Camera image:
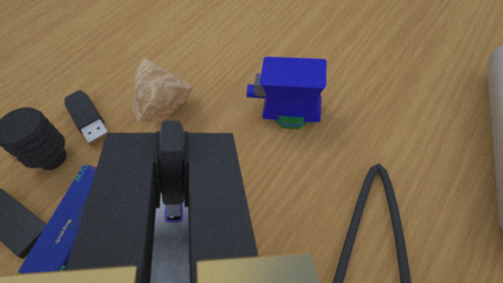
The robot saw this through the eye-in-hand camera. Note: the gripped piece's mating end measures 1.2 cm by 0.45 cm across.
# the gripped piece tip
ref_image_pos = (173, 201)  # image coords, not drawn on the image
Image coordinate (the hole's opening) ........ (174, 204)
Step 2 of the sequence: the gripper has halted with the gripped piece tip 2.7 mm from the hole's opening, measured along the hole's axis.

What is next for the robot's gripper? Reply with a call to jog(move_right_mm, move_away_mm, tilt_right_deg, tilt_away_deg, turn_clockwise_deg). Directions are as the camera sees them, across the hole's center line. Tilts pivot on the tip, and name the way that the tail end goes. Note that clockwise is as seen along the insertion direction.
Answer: jog(0.0, 0.0, 0, 0, 0)
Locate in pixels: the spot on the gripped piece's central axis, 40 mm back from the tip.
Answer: (171, 140)
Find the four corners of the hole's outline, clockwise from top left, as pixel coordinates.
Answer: (168, 190), (180, 190), (180, 219), (167, 220)
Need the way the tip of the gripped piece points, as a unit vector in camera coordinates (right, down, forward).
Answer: [-0.16, 0.59, 0.79]
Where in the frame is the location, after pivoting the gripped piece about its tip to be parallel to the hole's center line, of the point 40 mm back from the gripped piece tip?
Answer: (171, 140)
